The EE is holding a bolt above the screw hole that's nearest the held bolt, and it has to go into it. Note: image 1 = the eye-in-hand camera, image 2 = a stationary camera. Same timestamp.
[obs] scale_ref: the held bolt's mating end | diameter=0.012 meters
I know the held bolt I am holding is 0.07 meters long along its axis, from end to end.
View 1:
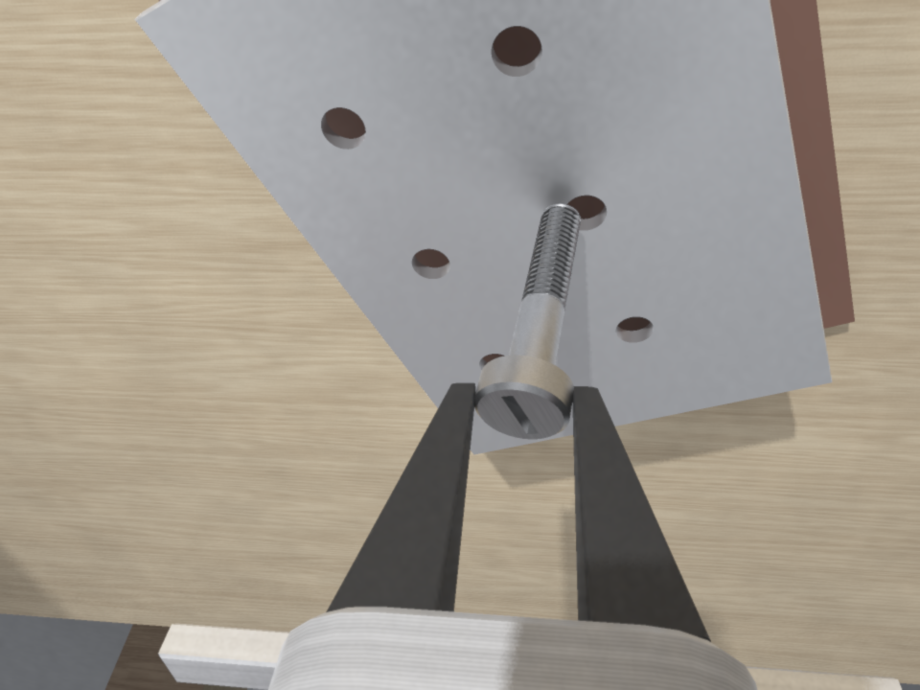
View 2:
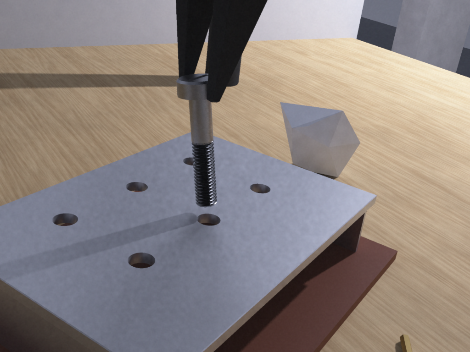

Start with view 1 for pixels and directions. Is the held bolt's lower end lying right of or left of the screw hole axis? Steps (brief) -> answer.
Tip at [561, 218], screw hole at [585, 213]
Gap along the axis ≈ 6.0 mm
Pushed straight in, it lands at [560, 206]
Its miss has a component of 23.9 px left
Scale that way ≈ 3.36 px/mm
Offset = 23.9 / 3.36 = 7.1 mm
=> left

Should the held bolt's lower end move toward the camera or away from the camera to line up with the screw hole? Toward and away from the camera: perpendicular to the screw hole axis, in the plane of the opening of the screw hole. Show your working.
View 1: tip at [561, 218], screw hole at [585, 213]
View 2: tip at [206, 203], screw hole at [208, 219]
Let g be the gap along the axis, d the offset away from view 1's camera, and s the offset to the right in view 1
s ≈ -7.1 mm
In view 1 it looks 0.9 mm out along the axis: 0.58 g + 0.82 d + 0.02 s = 0.9
In view 2 it looks 8.9 mm out along the axis: 0.86 g - 0.31 d - 0.39 s = 8.9
Solving: g = 6.0 mm, d = -3.0 mm
=> away

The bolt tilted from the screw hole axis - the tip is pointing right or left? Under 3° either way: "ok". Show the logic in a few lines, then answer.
Tip at [561, 218]
50 mm back along its center line: [534, 348]
If it were straight, that would be at [562, 339]
The difference has a component of 29.7 px left
At about 4.07 px/mm, that's 29.7 / 4.07 = 7.3 mm
Its tail end leans asin(7.3 / 50) = 8° that way, so its tip points right
=> right

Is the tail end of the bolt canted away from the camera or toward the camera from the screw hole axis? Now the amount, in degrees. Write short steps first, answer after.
If it were straight, the bolt would be seen about 36° from end-on
It's seen about 41° from end-on
Its tail end leans 41 - 36 = 5° away from the camera, so its tip points toward the camera
=> away, 5°
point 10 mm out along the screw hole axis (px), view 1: [586, 233]
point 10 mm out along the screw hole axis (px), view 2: [210, 203]
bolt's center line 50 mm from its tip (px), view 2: [200, 115]
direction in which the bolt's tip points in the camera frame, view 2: [0.04, 0.93, 0.37]
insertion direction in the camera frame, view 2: [-0.11, 0.90, 0.43]
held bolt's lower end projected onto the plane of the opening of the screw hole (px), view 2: [205, 212]

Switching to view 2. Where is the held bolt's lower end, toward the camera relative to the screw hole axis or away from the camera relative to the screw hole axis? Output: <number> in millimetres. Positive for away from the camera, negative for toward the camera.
7.4

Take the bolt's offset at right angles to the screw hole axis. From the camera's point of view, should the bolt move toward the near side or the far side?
Toward the near side.
